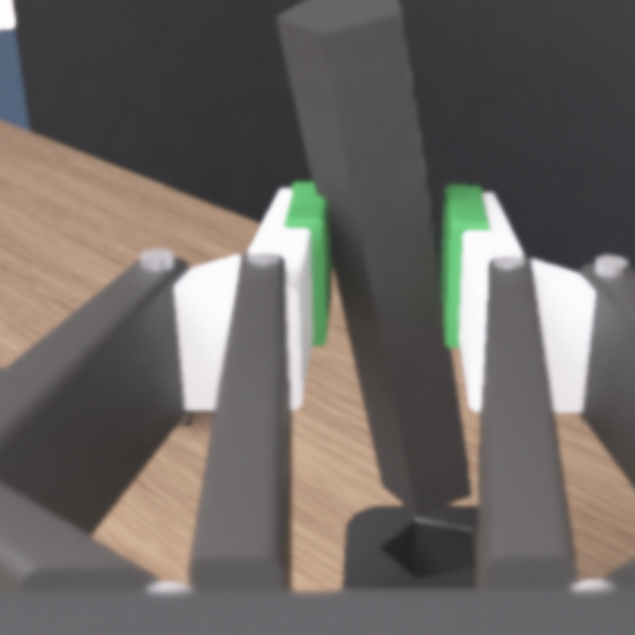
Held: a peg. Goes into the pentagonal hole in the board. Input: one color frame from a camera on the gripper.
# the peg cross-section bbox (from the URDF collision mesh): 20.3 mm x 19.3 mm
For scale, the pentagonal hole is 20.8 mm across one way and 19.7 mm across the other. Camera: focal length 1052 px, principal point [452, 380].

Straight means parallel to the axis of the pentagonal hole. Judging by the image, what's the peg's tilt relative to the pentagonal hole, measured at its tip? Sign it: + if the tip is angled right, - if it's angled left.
9°
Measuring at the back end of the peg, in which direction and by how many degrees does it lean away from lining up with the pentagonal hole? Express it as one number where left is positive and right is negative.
+9°
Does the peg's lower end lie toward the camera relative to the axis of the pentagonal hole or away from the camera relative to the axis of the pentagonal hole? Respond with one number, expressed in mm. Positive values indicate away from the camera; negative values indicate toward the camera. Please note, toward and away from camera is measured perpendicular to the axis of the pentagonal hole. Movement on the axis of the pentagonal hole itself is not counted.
+9
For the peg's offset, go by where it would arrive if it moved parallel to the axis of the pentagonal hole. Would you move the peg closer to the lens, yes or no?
Yes
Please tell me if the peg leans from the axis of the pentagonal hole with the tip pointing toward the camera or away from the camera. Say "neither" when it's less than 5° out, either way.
away
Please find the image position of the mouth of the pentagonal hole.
[432, 546]
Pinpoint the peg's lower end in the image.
[430, 480]
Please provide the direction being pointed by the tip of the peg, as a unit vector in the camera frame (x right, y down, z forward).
[0.12, 0.77, 0.62]
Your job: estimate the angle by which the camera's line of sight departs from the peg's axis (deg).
46°
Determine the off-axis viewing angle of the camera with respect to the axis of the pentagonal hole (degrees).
54°
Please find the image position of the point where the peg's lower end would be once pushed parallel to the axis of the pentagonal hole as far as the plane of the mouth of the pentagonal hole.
[429, 522]
